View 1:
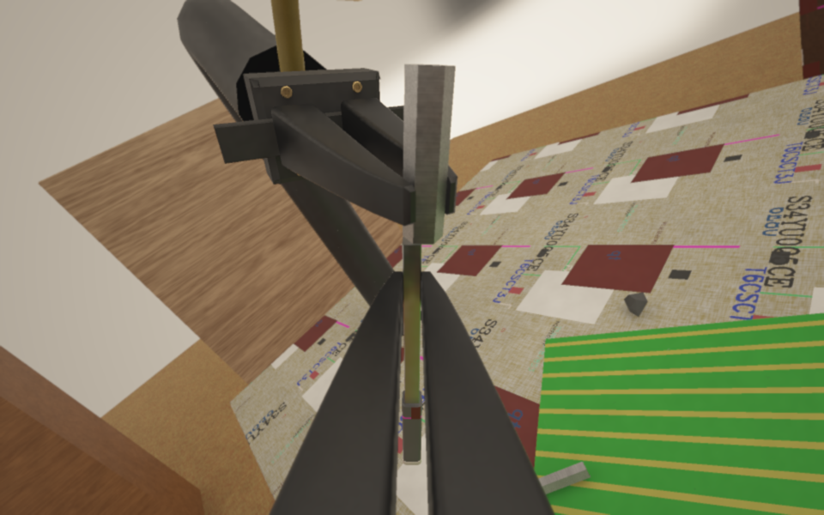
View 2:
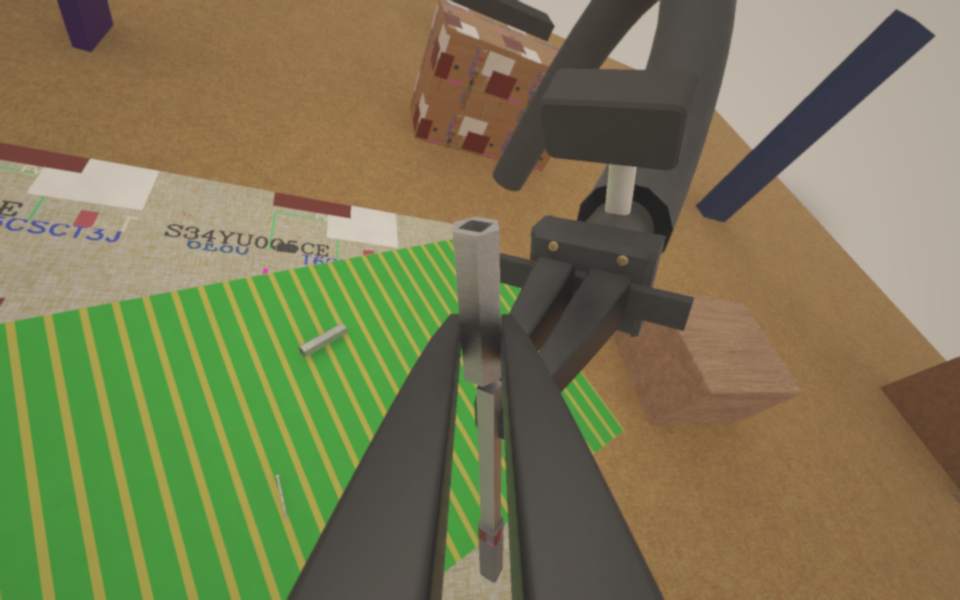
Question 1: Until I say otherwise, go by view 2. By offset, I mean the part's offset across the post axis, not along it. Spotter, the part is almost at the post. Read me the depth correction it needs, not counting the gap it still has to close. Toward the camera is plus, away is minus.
+3 mm

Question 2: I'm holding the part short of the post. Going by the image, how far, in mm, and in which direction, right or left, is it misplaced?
2 mm, left
